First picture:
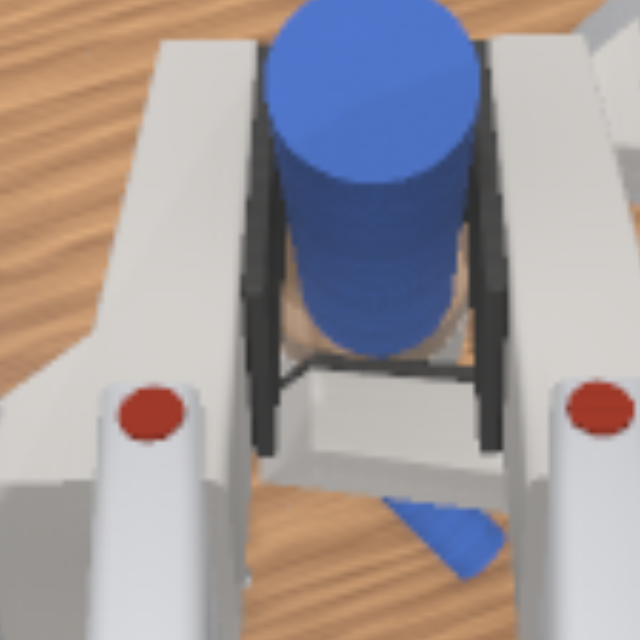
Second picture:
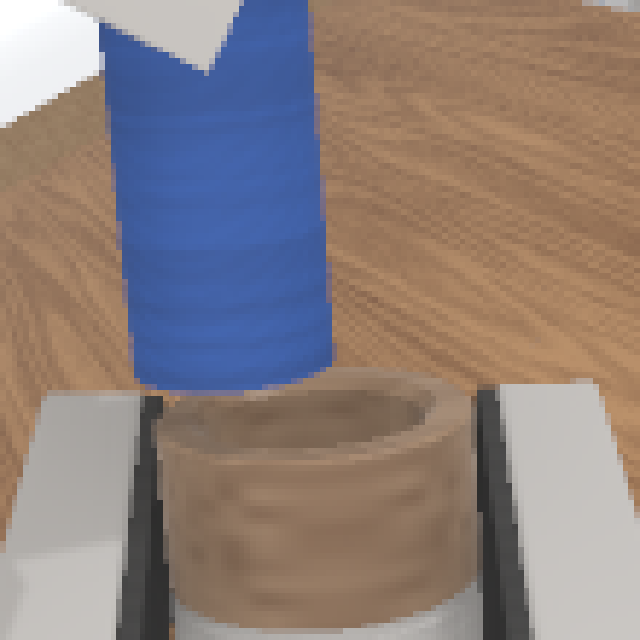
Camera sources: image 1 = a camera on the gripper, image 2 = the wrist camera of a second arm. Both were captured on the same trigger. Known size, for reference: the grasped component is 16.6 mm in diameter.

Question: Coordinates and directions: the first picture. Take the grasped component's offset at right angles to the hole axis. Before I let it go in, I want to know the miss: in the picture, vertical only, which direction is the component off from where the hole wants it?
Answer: Down

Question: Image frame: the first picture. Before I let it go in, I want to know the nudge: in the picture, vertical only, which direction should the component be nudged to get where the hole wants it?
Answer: Up
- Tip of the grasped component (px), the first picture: (377, 279)
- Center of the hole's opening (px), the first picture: (359, 237)
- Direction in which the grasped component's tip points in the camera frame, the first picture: [0.01, 0.38, 0.93]
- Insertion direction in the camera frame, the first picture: [0.01, 0.38, 0.93]
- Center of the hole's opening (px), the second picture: (312, 409)
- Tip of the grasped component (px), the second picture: (233, 364)
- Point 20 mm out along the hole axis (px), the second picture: (295, 175)
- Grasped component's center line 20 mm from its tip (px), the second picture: (213, 123)
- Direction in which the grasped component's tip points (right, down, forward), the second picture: [0.07, 0.95, 0.29]
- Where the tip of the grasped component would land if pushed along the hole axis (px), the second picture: (238, 421)
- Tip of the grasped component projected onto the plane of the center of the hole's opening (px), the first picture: (377, 291)
